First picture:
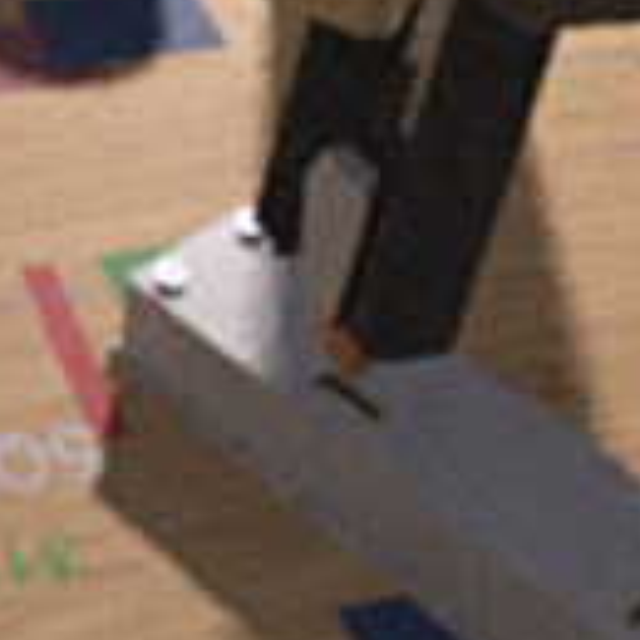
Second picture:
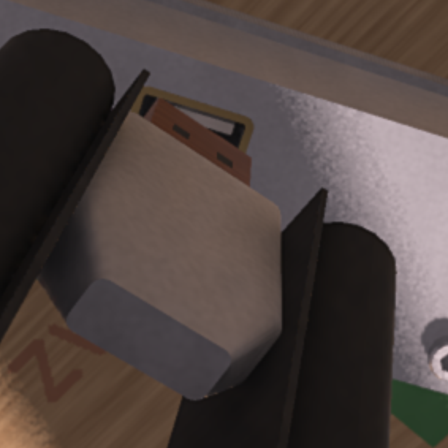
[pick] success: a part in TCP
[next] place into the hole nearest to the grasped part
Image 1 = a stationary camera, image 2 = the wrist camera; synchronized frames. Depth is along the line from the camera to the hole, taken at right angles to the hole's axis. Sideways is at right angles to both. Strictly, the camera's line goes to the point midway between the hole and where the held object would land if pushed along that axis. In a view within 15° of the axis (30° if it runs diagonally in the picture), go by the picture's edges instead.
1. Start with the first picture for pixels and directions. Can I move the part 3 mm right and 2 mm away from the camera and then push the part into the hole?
Not yet. Swing the part's tail end 4 degrees right, pivoting on its tip. Turn it 18 degrees counterclockwise, as seen from its tail end. Then make that move, and guide it straight in.
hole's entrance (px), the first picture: (348, 398)
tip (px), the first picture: (340, 354)
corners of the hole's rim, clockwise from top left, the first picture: (312, 384), (330, 372), (385, 412), (367, 425)
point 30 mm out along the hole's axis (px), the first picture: (374, 261)
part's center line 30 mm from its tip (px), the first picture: (351, 212)
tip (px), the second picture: (194, 143)
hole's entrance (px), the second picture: (190, 127)
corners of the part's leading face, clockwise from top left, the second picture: (159, 95), (253, 157), (228, 189), (134, 129)
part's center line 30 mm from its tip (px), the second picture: (164, 278)
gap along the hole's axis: 11 mm
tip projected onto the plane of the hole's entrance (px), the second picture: (207, 107)
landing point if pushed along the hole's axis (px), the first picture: (331, 402)
